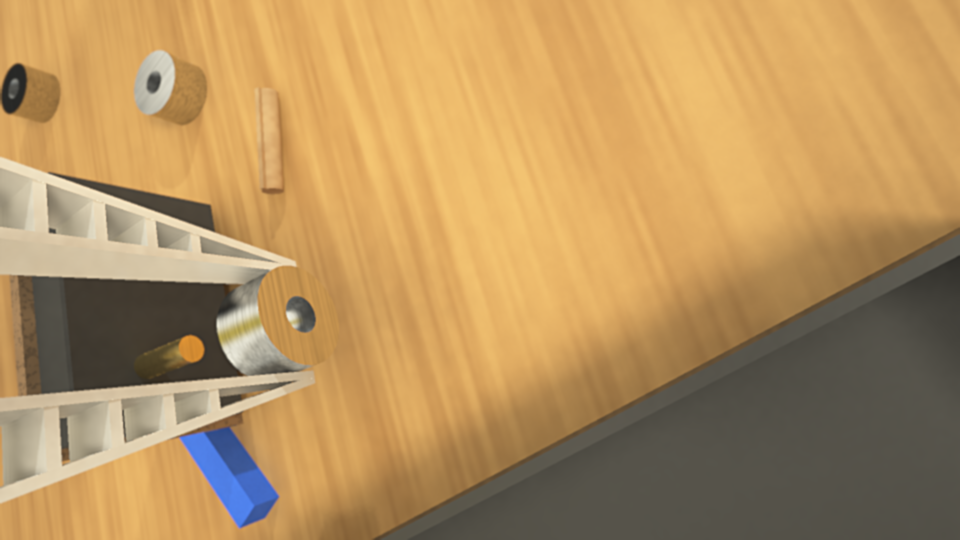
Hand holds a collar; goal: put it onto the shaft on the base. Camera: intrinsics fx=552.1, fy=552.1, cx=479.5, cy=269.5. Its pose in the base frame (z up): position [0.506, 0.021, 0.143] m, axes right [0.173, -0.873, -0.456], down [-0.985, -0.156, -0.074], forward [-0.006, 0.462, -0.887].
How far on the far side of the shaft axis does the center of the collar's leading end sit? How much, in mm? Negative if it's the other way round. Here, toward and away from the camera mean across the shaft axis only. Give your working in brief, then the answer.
Leading end at (261, 332), shaft at (191, 348)
Gap along the axis ≈ 28.4 mm
Pushed straight on, it lands at (189, 359)
Its miss has a component of 6.1 px nearer to the camera
Scale that way ≈ 3.3 px/mm
Offset = 6.1 / 3.3 = 1.8 mm
Final answer: -1.8
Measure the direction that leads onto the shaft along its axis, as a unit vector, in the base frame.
[-0.46, 0.89, 0.00]
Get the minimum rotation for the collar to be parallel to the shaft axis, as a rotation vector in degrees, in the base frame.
[0, 0, -3]
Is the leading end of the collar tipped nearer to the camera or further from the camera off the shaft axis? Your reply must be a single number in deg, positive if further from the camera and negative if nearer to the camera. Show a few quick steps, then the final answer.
If it were straight, the collar would be seen about 43° from end-on
It's seen about 44° from end-on
Its tail end leans 44 - 43 = 1° further from the camera, so its leading end points nearer to the camera
Final answer: -1
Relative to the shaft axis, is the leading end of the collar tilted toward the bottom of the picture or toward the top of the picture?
Down
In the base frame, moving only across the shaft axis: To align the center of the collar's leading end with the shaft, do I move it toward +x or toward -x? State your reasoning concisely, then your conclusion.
Move toward the bottom of the picture ≈ -2.7 mm, along [-0.85, -0.44, -0.28]
Move further from the camera ≈ 1.9 mm, along [0.25, 0.13, -0.96]
x: -2.7 × -0.85 + 1.9 × 0.25 = 2.8 mm
Final answer: +x
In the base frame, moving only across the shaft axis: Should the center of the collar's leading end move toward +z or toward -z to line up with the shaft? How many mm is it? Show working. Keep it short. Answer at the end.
Move toward the bottom of the picture ≈ -2.7 mm, along [-0.85, -0.44, -0.28]
Move further from the camera ≈ 1.9 mm, along [0.25, 0.13, -0.96]
z: -2.7 × -0.28 + 1.9 × -0.96 = -1.1 mm
Final answer: -z, 1.1 mm
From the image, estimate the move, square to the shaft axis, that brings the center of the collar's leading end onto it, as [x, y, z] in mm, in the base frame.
[2.8, 1.4, -1.0]
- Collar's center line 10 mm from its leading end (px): (289, 319)
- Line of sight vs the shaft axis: 37°
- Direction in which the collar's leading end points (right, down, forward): [-0.84, 0.36, 0.40]
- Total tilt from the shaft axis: 3°
